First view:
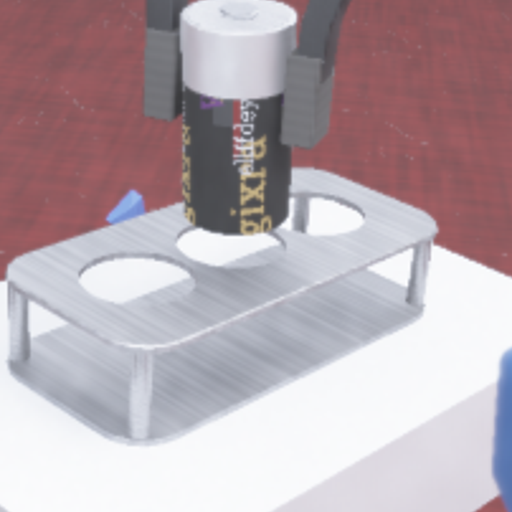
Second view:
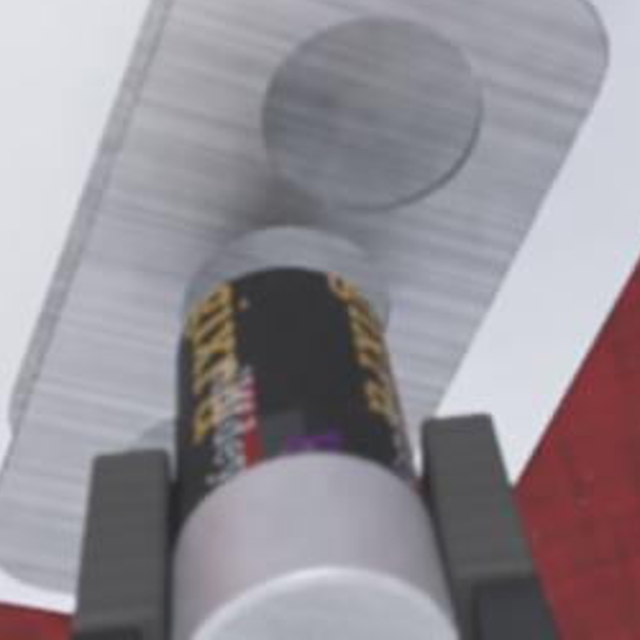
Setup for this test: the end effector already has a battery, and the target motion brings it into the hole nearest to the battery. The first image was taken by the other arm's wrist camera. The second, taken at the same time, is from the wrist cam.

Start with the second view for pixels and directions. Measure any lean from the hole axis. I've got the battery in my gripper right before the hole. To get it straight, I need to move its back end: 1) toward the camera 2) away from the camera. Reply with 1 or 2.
2
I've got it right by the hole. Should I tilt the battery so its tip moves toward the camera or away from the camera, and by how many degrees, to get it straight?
Tip toward the camera, 4°
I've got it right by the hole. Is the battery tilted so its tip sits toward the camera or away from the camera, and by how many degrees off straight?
Tip away from the camera, 4°
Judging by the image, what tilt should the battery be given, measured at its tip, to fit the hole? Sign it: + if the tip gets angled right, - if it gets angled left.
2°
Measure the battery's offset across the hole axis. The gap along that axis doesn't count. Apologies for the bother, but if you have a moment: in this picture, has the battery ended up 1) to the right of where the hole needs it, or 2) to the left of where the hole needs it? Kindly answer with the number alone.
2
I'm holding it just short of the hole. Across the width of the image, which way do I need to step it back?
To the right.
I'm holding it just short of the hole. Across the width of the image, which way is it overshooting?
To the left.
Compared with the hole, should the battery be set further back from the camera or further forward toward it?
Further back
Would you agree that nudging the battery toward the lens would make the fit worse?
Yes
